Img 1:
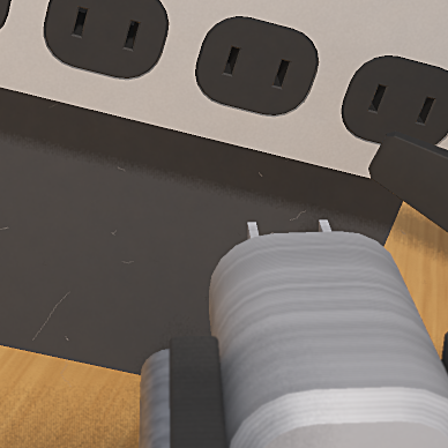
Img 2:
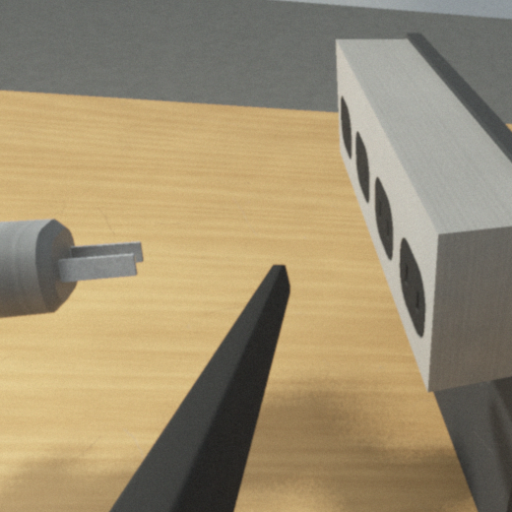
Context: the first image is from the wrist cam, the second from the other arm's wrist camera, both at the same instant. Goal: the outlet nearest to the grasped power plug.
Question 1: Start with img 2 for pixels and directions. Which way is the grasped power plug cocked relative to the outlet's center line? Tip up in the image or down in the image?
Down

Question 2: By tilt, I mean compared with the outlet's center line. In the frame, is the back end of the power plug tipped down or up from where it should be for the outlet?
up

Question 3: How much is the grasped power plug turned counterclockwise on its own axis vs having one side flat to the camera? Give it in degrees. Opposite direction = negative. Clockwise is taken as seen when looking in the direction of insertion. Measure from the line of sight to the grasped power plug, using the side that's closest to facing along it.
-17

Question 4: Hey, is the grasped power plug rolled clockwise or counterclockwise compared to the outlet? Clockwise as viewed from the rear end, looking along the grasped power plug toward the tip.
Counterclockwise

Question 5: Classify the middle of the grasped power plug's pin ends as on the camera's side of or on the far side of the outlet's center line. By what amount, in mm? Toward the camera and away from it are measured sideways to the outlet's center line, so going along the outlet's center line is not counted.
Far side, 2.6 mm

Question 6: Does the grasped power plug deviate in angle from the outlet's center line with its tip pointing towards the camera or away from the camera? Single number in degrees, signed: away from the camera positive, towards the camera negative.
1

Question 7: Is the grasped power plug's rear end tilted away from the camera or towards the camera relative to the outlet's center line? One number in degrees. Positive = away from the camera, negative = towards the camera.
-1
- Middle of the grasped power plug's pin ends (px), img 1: (286, 235)
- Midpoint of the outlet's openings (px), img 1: (256, 67)
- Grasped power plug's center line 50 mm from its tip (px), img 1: (335, 411)
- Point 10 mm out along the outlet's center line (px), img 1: (260, 82)
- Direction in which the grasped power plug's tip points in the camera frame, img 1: [-0.02, -0.40, 0.91]
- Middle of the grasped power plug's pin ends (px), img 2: (139, 258)
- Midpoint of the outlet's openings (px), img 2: (383, 218)
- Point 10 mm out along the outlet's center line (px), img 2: (353, 221)
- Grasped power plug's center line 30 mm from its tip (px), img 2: (19, 267)
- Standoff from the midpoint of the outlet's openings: 73.4 mm
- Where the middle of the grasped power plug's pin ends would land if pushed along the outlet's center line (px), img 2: (383, 231)
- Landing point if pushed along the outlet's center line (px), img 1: (251, 86)

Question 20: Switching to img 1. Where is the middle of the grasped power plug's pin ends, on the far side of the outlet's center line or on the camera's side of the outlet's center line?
Far side

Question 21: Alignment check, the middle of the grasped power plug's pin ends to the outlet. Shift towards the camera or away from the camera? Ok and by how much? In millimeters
Towards, 4.5 mm
